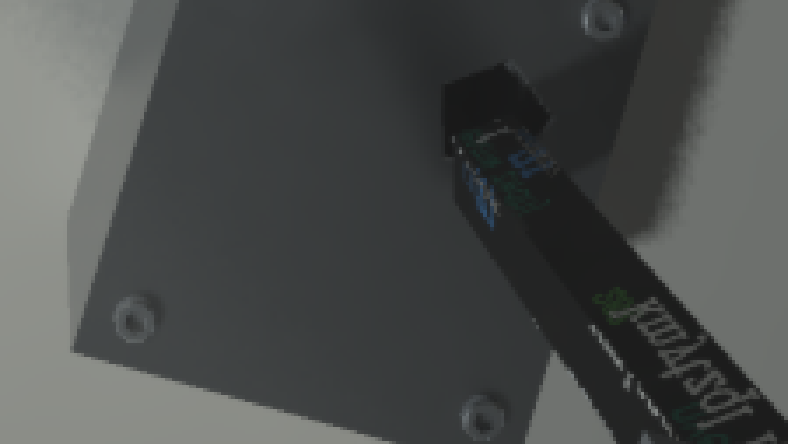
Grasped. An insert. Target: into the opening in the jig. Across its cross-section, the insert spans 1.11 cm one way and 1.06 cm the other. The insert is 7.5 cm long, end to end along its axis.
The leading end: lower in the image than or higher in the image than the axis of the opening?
lower
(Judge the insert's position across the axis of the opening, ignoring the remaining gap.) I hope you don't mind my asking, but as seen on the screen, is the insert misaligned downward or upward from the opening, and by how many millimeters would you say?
Downward, 4 mm
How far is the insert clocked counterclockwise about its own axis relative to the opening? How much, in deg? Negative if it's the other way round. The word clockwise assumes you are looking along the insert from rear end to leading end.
0
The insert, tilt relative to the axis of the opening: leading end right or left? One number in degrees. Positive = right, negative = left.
0
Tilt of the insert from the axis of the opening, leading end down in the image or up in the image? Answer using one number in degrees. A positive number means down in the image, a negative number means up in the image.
+2
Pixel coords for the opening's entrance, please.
[493, 120]
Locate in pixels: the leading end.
[495, 165]
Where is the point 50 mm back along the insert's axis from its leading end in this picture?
[688, 410]
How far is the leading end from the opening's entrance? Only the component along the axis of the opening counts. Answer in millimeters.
2 mm
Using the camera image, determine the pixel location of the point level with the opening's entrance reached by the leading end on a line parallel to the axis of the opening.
[489, 156]
